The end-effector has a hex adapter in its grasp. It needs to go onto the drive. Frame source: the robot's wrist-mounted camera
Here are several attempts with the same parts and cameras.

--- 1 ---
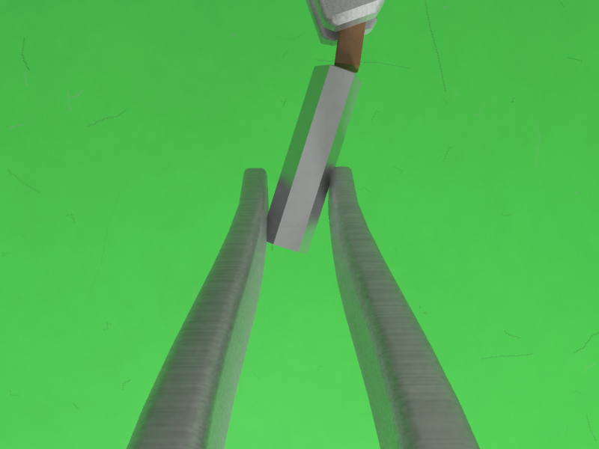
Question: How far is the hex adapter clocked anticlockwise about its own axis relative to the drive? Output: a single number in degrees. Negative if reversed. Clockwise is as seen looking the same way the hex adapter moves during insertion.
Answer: -7

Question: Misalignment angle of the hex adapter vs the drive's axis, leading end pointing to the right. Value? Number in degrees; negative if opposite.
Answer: +10

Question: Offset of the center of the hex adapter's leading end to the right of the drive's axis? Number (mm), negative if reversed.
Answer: -2

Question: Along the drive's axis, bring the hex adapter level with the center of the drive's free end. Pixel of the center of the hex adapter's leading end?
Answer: [339, 66]

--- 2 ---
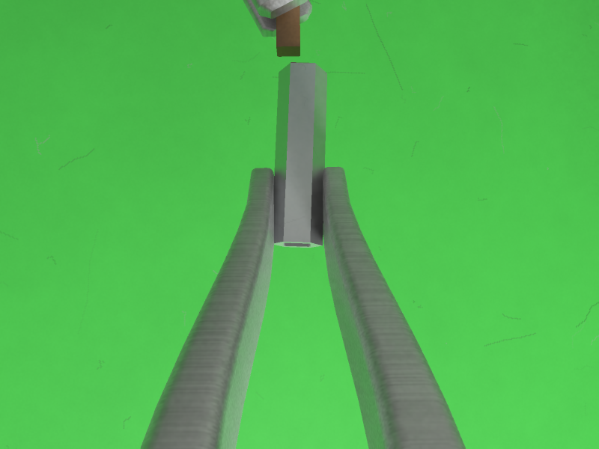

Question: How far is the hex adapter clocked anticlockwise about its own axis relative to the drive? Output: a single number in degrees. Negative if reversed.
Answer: 0

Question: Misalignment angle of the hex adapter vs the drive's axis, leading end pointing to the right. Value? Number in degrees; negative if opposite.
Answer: +3

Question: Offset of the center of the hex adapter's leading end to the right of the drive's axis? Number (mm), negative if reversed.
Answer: +4

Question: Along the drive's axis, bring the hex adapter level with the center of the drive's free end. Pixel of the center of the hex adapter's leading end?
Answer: [302, 50]

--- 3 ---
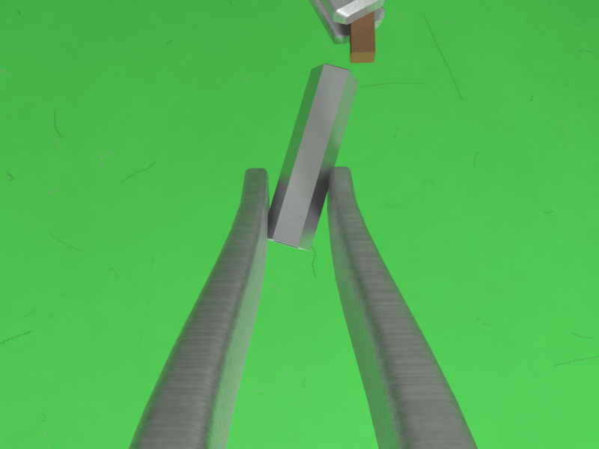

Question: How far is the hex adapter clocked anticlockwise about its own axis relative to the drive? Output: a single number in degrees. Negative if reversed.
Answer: -4

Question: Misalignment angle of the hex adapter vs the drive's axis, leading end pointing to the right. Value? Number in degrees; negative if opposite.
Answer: +17

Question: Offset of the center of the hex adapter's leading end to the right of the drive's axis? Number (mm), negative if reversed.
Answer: -7

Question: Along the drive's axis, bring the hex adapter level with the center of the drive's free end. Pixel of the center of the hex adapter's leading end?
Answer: [335, 57]
